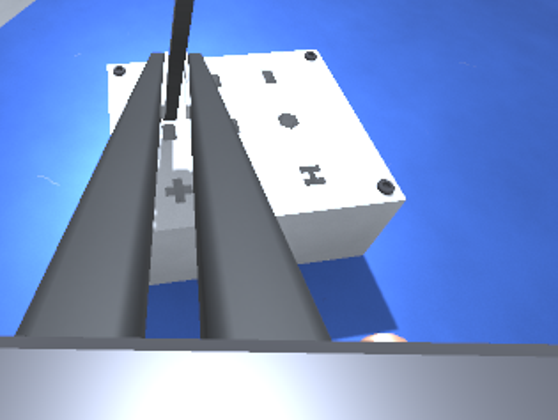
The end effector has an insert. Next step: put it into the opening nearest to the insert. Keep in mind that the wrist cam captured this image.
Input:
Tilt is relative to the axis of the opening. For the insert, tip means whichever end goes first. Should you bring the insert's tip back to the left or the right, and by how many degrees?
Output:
The right, 3°
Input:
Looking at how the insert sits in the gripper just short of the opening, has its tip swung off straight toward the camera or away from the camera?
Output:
Its tip has swung 2° away from the camera.
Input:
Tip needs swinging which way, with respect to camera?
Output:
Toward the camera.
